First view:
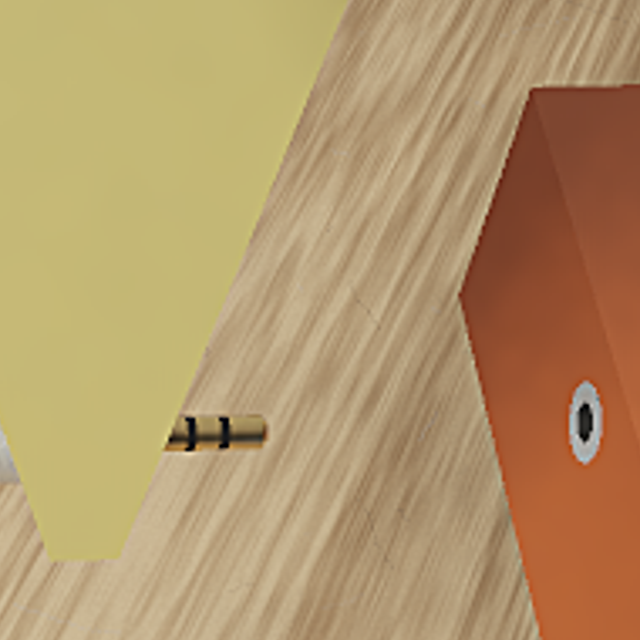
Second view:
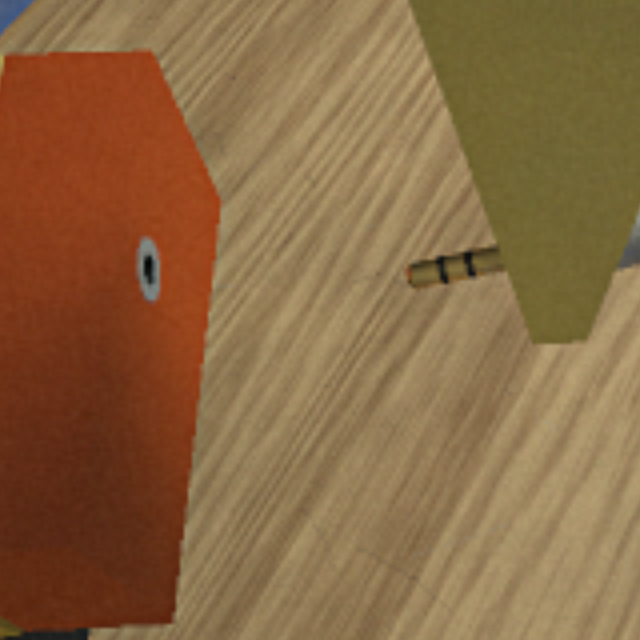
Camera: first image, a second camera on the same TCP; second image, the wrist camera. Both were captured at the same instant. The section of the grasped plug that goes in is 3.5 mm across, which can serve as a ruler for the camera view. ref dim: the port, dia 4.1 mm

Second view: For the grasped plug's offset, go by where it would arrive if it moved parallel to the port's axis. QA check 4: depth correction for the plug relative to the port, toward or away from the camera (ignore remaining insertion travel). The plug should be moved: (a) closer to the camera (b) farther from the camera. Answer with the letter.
a
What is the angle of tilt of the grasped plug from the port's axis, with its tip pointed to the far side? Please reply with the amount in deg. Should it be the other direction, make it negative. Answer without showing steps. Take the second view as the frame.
+4.5
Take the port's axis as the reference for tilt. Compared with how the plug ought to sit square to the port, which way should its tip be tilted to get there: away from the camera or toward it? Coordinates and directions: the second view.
Toward it
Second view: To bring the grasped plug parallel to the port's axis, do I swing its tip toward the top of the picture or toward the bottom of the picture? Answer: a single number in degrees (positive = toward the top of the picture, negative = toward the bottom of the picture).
+9.9
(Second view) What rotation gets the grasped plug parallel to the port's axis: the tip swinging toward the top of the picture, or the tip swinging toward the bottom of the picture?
up
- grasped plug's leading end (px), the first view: [264, 432]
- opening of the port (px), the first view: [585, 422]
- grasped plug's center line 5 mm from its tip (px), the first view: [217, 432]
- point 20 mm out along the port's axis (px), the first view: [391, 428]
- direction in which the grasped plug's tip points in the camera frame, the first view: [0.97, -0.05, 0.23]
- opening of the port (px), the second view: [149, 269]
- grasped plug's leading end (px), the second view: [408, 277]
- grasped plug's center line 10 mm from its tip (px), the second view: [484, 261]
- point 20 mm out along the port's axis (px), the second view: [307, 264]
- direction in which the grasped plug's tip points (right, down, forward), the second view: [-0.98, 0.20, 0.06]
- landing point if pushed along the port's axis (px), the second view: [152, 285]
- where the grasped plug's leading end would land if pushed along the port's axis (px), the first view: [577, 422]
